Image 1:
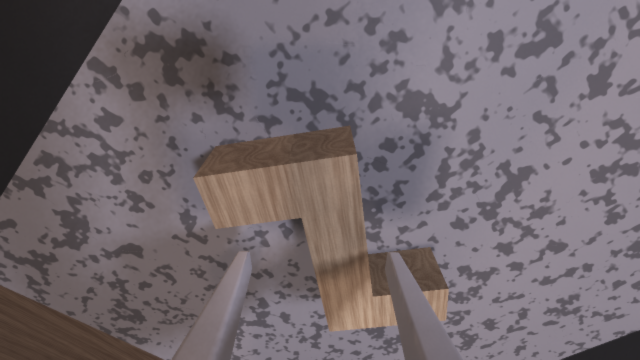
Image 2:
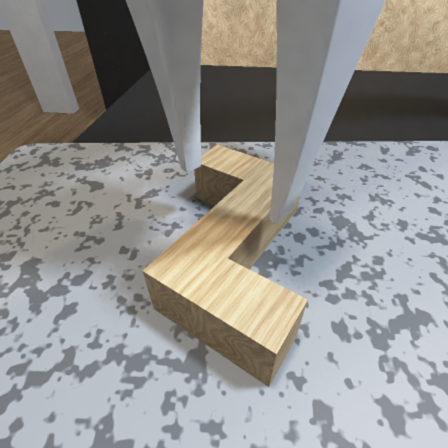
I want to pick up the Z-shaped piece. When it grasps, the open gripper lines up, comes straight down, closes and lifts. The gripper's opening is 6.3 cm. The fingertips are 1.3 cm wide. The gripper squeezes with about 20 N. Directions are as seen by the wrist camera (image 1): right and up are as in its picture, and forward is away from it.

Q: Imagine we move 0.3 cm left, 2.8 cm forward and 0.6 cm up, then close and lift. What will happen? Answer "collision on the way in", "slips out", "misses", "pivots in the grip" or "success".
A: success
